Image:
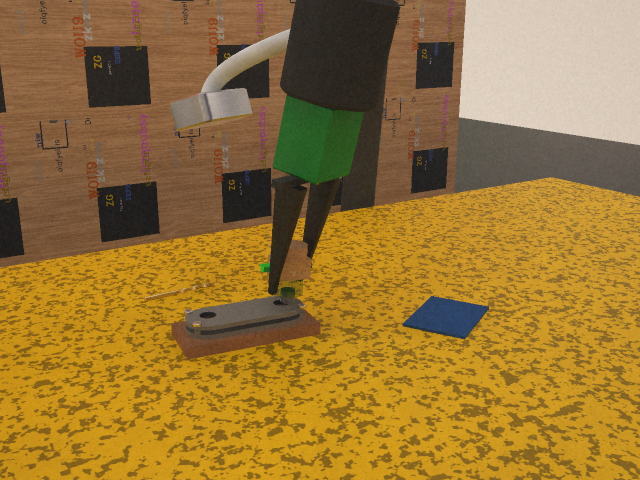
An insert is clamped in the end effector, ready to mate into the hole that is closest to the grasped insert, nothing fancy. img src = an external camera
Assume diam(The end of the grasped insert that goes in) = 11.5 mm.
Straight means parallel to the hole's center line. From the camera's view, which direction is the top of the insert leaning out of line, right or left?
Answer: Right

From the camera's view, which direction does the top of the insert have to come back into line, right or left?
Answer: Left

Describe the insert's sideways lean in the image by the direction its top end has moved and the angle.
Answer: Right, 4°

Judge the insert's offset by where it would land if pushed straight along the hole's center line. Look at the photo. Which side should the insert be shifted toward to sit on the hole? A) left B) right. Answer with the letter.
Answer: A
